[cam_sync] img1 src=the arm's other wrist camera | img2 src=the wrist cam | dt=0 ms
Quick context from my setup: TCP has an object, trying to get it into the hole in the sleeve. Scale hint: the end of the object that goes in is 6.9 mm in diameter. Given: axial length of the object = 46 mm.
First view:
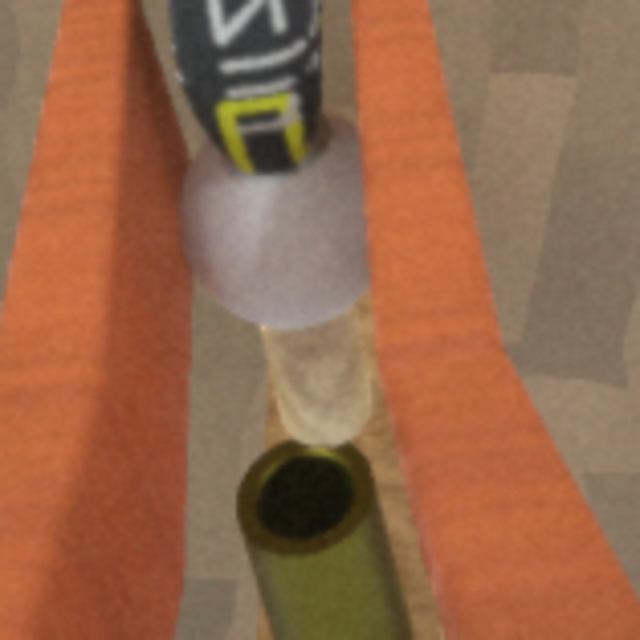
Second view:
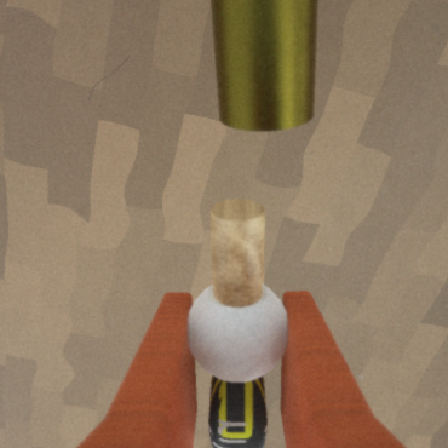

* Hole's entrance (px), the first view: [304, 493]
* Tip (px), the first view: [327, 408]
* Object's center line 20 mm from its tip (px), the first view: [285, 201]
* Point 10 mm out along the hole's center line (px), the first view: [278, 397]
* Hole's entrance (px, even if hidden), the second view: [266, 115]
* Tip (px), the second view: [237, 209]
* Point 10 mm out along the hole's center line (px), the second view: [267, 192]
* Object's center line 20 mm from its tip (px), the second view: [237, 333]
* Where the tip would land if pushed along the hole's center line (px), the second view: [233, 124]
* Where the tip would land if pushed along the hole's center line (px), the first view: [354, 515]
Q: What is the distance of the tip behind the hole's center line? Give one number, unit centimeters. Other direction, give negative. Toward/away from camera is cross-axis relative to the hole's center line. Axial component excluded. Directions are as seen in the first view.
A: -0.34
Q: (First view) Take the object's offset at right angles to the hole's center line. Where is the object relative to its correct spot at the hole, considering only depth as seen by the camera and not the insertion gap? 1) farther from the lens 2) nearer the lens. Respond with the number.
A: 2
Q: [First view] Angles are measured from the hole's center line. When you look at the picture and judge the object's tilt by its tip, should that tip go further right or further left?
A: The tip should go further right.
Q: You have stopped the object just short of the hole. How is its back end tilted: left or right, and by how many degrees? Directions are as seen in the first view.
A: Right, 2°
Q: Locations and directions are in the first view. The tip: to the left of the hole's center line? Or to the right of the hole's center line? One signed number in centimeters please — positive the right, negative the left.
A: +0.32
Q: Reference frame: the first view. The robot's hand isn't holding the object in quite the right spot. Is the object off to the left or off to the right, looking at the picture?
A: It's off to the right.
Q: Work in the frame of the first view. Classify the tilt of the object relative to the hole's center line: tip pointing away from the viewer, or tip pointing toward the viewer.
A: Away
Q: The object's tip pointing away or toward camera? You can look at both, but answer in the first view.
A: away
